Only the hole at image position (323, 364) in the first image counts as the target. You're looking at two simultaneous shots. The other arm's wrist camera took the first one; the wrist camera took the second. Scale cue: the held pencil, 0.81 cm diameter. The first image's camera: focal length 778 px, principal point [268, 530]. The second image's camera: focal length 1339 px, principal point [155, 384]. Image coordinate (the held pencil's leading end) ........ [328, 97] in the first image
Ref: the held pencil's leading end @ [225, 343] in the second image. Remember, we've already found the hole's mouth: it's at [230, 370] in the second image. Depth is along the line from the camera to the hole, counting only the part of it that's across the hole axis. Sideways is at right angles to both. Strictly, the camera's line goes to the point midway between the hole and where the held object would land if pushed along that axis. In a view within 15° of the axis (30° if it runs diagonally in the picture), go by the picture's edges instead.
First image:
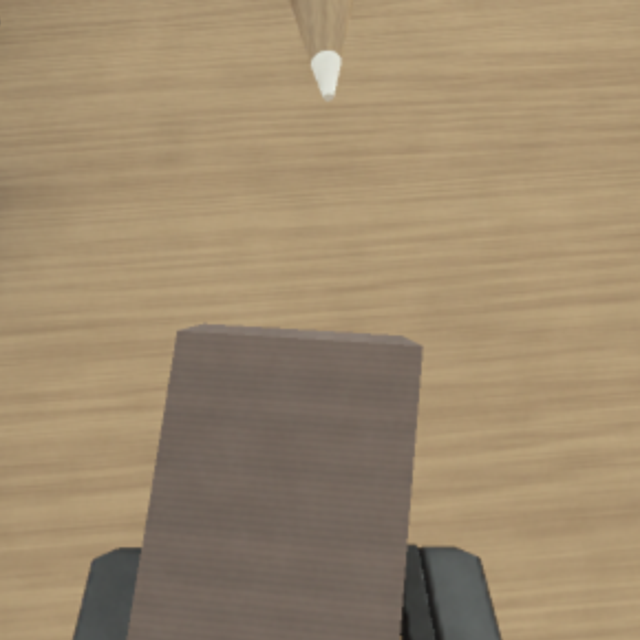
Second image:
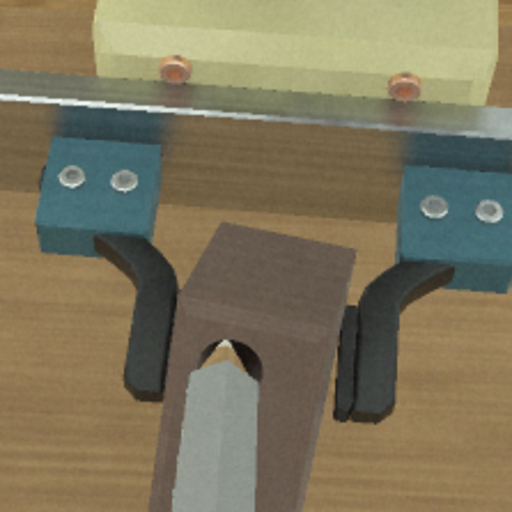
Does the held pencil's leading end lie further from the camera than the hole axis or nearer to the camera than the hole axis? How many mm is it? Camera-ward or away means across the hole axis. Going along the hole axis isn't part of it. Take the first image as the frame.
12 mm nearer
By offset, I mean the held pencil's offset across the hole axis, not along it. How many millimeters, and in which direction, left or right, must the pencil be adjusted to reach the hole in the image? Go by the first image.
2 mm, right
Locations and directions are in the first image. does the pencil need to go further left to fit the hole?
no
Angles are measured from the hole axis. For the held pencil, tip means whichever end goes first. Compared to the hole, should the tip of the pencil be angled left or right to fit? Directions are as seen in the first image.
Left.
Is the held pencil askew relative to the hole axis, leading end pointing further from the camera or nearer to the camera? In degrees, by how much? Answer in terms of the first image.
1° further
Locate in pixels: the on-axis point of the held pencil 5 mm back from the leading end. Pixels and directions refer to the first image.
[324, 44]
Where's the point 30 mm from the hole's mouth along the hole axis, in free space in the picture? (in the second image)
[176, 491]
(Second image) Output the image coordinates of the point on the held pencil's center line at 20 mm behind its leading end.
[218, 427]
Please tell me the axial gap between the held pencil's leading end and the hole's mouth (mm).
17
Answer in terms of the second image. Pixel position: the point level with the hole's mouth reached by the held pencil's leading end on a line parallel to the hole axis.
[253, 284]
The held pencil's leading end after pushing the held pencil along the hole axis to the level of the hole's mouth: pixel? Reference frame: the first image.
[304, 290]
